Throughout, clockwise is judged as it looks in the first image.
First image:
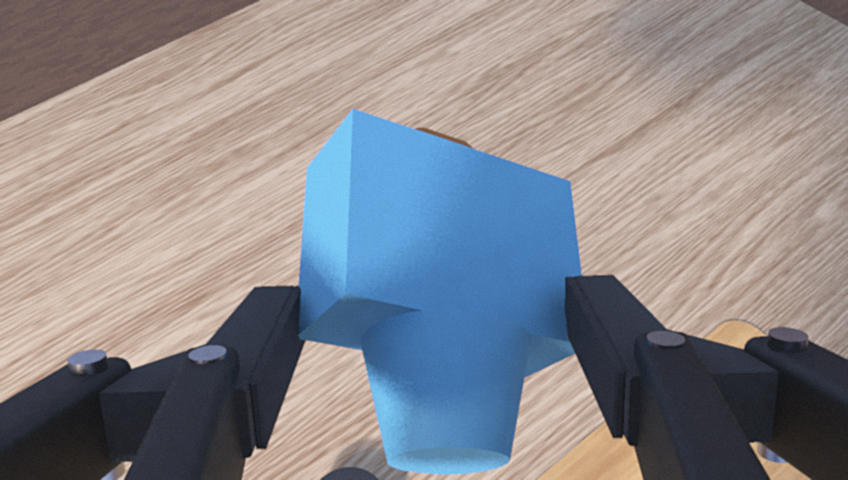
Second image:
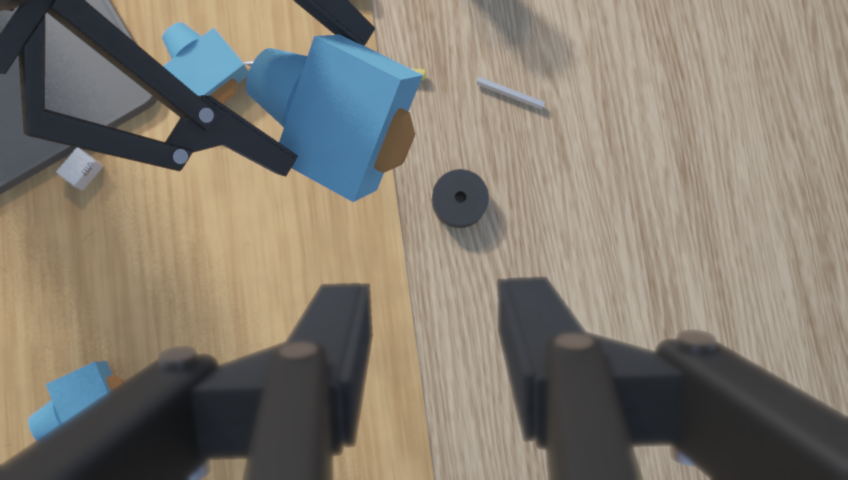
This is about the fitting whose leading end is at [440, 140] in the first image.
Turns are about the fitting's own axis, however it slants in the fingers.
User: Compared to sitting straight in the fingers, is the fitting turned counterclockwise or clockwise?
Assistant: clockwise
